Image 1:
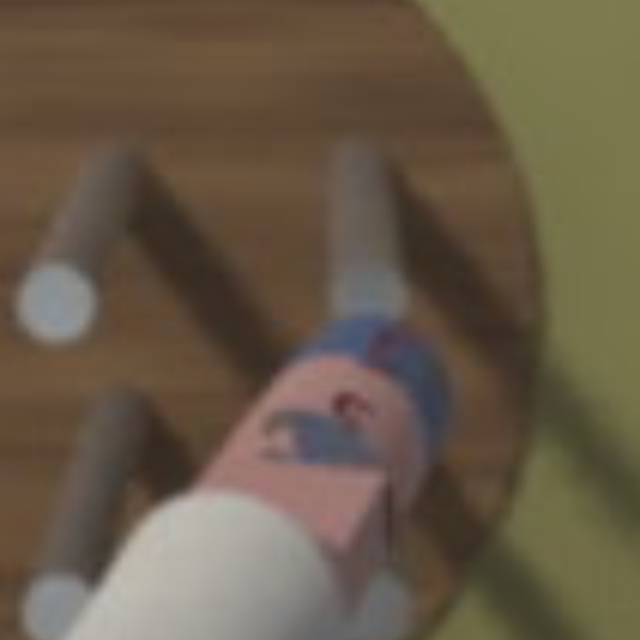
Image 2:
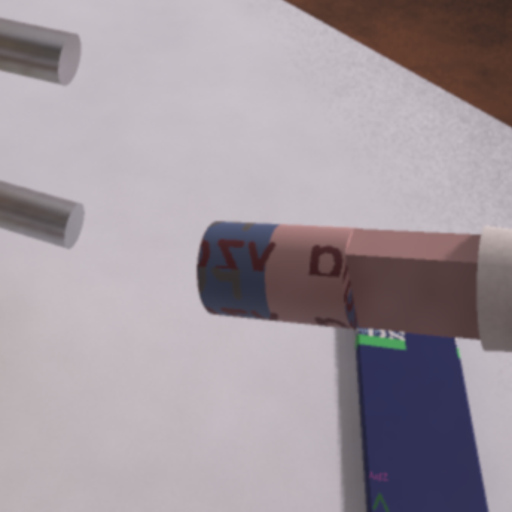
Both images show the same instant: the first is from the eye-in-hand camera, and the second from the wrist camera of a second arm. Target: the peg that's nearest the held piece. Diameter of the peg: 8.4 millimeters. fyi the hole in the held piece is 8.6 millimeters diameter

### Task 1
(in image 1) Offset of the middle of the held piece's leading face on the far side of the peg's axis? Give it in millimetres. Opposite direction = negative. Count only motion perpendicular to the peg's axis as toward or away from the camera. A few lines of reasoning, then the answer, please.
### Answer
Image 1: leading end at (374, 392), peg at (368, 300)
Image 2: leading end at (214, 267), peg at (74, 226)
Let g be the gap along the axis, d the offset away from image 1's camera, and s the offset to the right in image 1
s ≈ -0.1 mm
In image 1 it looks 8.3 mm out along the axis: 0.32 g + 0.95 d = 8.3
In image 2 it looks 24.1 mm out along the axis: 0.94 g - 0.23 d + 0.25 s = 24.1
Solving: g = 25.7 mm, d = 0.1 mm
So: 0.1
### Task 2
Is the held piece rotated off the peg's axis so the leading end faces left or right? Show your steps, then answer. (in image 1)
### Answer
Leading end at (374, 392)
30 mm back along its center line: (276, 541)
If it were straight, that would be at (385, 546)
The difference has a component of 108.3 px left
At about 12.95 px/mm, that's 108.3 / 12.95 = 8.4 mm
Its rear end leans asin(8.4 / 30) = 16° that way, so its leading end points right
So: Right
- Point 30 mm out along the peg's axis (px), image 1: (376, 411)
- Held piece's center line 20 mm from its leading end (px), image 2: (336, 276)
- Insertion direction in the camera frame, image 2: [-0.90, -0.22, 0.39]
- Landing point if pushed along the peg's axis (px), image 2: (74, 225)
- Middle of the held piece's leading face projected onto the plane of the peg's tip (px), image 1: (367, 300)
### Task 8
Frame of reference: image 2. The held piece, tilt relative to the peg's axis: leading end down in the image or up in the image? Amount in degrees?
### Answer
11° down
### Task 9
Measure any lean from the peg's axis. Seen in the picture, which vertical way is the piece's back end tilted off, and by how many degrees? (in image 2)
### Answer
Up, 11°
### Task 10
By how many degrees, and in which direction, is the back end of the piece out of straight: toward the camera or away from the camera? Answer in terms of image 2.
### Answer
12°, toward the camera
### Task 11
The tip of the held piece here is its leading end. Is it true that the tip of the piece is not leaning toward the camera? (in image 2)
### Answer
Yes
